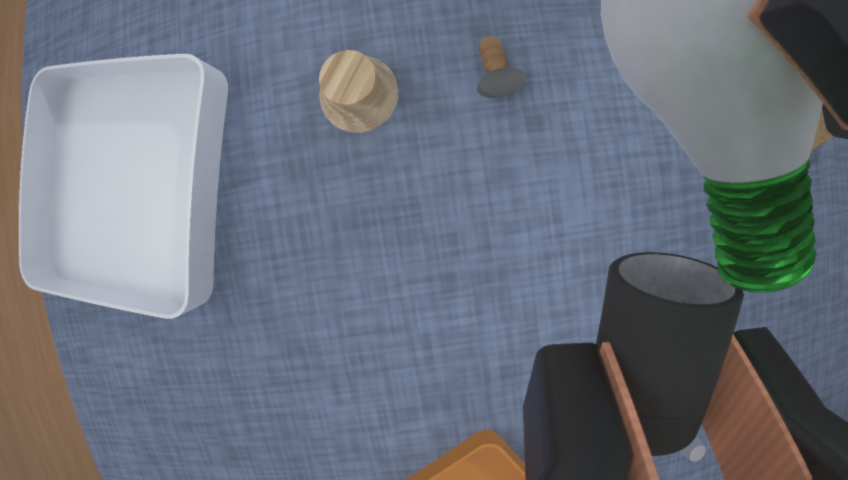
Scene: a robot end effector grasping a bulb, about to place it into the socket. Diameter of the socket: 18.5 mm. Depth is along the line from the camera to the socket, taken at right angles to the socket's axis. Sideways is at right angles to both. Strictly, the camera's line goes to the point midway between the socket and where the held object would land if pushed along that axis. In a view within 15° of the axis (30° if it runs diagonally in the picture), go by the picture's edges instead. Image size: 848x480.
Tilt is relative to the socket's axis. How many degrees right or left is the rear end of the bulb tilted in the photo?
17.5° left.
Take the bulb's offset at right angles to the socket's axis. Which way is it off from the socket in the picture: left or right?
Right
